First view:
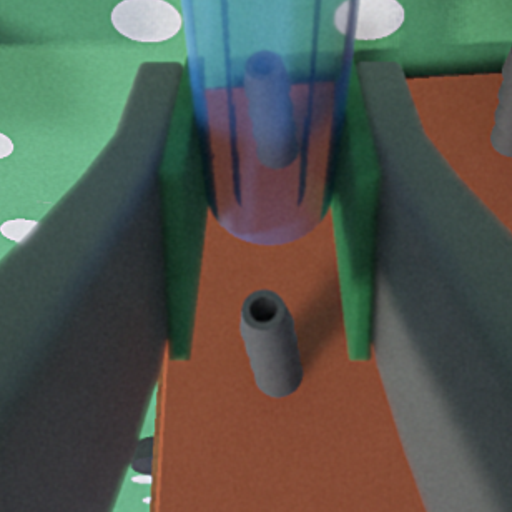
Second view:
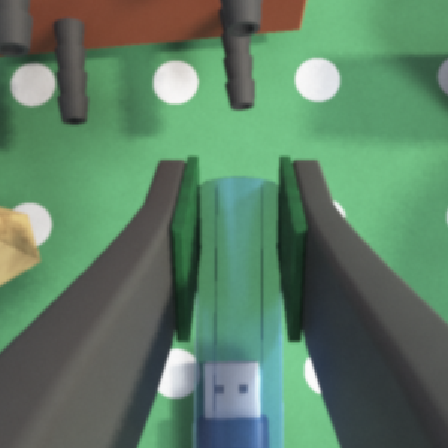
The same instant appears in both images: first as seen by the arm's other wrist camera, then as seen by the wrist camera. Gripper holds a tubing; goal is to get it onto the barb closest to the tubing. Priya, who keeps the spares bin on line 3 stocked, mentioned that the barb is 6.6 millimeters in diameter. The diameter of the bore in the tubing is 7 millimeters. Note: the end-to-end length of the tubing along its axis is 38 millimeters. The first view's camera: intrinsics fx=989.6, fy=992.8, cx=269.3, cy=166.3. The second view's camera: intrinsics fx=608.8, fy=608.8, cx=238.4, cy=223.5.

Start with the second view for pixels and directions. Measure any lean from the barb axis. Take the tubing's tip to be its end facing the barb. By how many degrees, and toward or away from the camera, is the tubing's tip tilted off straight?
4 degrees, away from the camera.
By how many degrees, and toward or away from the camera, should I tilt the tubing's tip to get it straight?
4 degrees, toward the camera.
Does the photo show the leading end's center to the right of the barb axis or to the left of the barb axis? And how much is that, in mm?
3.1 mm left
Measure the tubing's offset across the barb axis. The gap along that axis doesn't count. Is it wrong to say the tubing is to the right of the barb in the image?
Yes
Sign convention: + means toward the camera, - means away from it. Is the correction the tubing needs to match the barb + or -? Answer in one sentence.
The correction is +.
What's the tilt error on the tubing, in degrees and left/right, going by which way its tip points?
5° right
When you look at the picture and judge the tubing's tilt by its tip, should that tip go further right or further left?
The tip should go further left.
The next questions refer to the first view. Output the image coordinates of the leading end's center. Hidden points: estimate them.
[269, 186]
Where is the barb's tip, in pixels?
[263, 309]
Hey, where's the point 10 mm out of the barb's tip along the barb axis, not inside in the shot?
[254, 272]
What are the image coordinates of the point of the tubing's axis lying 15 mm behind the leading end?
[270, 106]
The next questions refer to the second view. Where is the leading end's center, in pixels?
[239, 187]
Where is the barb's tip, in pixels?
[243, 29]
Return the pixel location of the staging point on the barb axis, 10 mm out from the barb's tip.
[250, 91]
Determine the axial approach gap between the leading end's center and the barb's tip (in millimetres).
24.2
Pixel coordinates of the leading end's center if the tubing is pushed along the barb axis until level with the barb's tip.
[224, 37]
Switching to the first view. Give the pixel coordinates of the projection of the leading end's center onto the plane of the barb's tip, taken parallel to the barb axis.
[288, 290]
